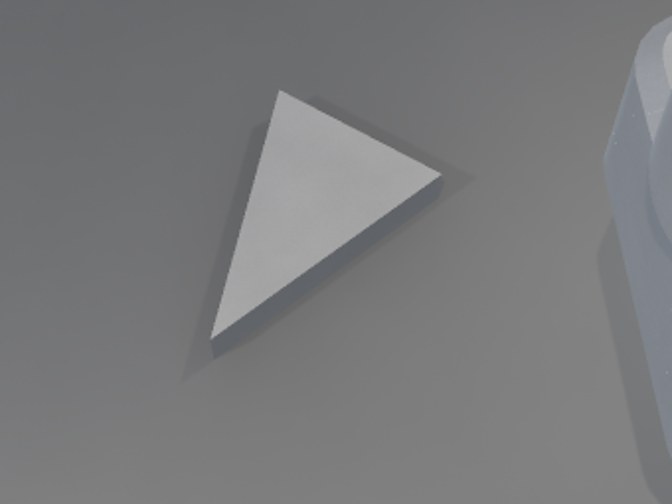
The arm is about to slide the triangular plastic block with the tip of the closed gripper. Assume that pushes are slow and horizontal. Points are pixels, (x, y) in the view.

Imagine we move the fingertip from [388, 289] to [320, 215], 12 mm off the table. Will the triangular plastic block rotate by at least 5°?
No.
